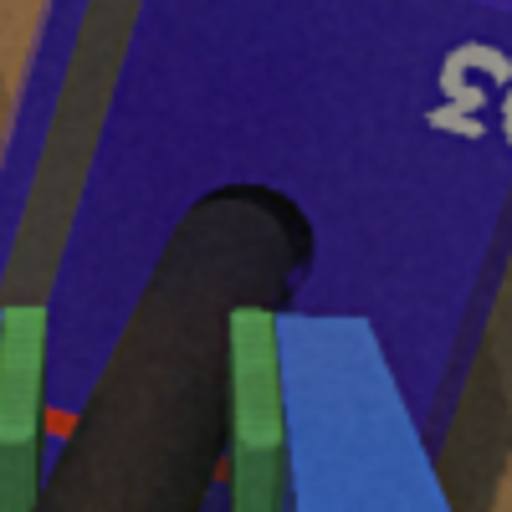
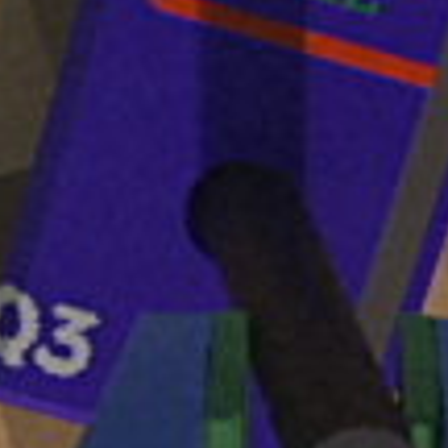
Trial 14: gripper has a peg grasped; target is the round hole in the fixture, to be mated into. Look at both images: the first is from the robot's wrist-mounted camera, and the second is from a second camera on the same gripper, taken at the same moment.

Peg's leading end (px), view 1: x=229, y=259
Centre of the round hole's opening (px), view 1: x=244, y=249
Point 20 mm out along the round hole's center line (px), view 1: x=253, y=378
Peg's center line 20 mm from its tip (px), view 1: x=174, y=383
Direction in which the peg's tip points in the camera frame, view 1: [0.18, -0.30, 0.94]
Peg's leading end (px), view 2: x=253, y=213
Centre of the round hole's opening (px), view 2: x=240, y=215
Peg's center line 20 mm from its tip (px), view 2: x=293, y=316
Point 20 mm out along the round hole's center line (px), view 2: x=229, y=315
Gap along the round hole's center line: 0.7 mm
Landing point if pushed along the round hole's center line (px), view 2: x=253, y=210
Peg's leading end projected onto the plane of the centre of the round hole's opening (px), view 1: x=228, y=255
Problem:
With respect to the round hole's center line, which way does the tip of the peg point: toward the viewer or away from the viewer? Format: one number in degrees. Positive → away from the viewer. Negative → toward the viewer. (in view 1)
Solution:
1
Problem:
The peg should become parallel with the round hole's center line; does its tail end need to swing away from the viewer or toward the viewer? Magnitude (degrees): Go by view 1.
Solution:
1° away
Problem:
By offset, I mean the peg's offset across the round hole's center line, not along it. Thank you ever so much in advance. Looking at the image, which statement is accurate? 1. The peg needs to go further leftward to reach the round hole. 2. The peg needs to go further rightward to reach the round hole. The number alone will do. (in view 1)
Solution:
2
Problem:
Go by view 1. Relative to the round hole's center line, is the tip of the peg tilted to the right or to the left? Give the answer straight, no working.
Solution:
Right
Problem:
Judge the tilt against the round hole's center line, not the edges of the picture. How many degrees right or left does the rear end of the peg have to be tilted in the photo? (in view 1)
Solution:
9° right.
